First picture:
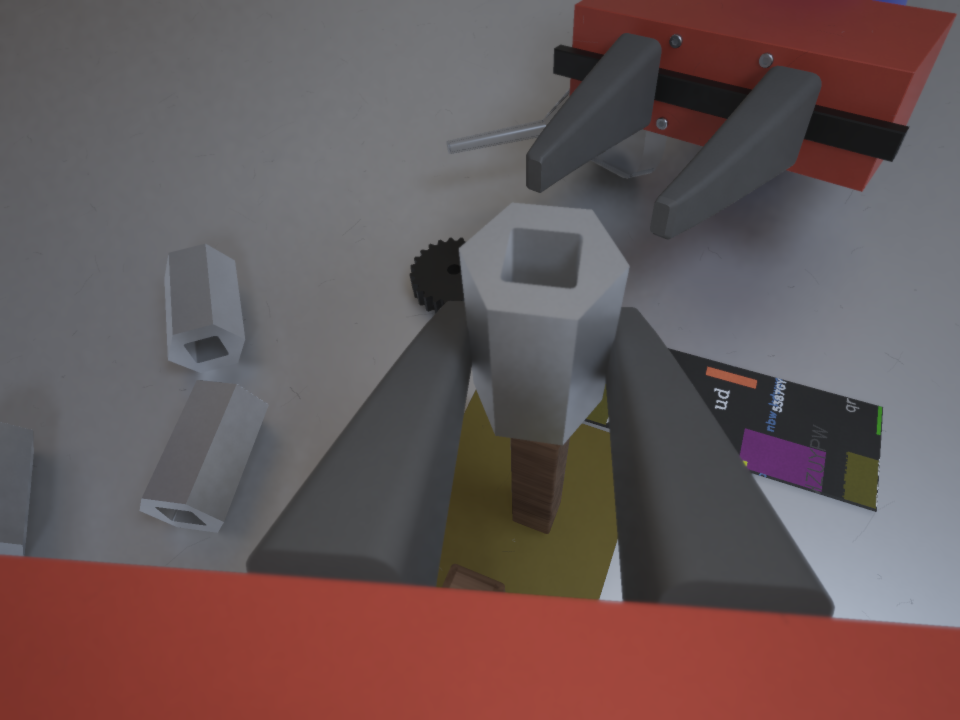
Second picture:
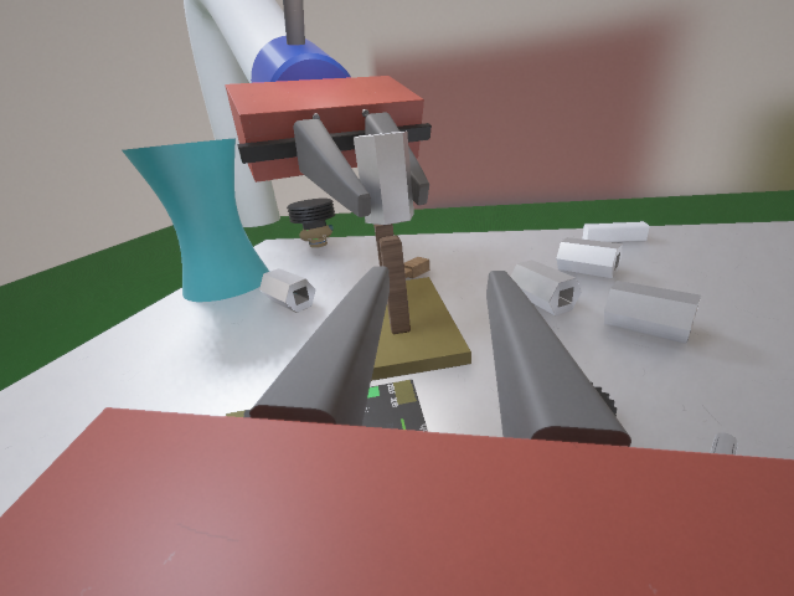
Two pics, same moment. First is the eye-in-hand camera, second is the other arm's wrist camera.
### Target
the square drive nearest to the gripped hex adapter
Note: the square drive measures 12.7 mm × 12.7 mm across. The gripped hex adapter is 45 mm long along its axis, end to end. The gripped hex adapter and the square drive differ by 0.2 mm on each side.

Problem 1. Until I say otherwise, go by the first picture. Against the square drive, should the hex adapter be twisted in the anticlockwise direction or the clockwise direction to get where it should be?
clockwise

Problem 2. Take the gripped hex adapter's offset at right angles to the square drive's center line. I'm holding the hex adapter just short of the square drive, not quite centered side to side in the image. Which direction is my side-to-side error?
Leftward.

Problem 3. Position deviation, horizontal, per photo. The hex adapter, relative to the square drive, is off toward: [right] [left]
Left

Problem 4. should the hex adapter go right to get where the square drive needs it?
yes
